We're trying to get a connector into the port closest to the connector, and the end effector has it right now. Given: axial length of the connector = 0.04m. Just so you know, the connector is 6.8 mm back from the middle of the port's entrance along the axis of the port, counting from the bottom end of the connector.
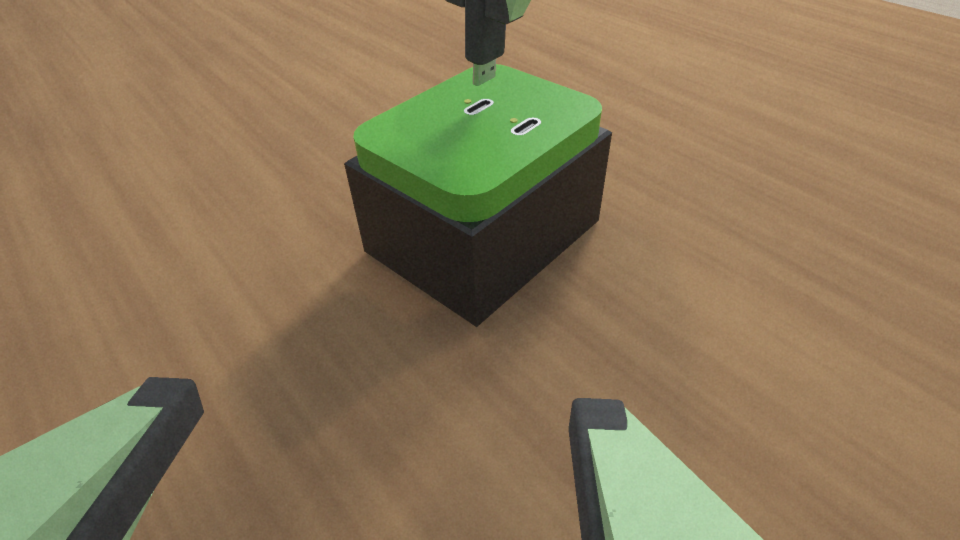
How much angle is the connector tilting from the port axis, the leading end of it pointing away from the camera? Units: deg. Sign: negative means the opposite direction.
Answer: 2.3

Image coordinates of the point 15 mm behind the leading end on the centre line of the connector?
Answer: x=485, y=26

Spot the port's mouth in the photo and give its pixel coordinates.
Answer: x=478, y=106

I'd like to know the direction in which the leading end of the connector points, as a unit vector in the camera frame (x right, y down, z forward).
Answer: [-0.02, 0.69, 0.73]

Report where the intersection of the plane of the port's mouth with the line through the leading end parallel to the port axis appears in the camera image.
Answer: x=484, y=102

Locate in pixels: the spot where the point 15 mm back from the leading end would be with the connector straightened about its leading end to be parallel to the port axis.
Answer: x=482, y=25

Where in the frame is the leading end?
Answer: x=484, y=80

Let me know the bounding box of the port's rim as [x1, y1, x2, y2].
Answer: [466, 100, 490, 113]

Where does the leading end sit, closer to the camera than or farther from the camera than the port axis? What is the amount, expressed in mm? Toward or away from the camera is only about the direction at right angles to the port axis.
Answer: Farther, 2.1 mm

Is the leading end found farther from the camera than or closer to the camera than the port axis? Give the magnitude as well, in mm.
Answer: Farther, 2.1 mm
